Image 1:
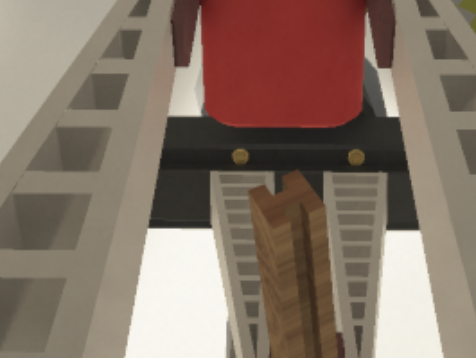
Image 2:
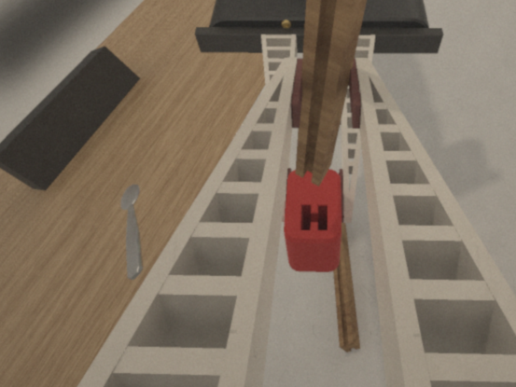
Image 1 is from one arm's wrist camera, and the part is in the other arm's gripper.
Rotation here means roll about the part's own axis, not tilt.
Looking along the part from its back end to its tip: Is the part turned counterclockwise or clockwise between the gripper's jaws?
Clockwise

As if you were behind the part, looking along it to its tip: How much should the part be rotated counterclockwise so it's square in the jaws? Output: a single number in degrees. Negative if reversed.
+27
